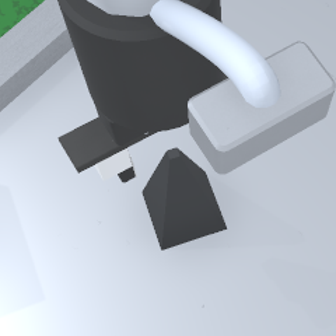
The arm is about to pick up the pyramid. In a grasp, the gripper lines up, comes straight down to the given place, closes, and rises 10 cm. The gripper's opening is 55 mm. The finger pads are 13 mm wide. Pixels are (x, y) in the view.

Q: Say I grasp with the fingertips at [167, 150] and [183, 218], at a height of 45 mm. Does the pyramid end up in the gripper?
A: Yes
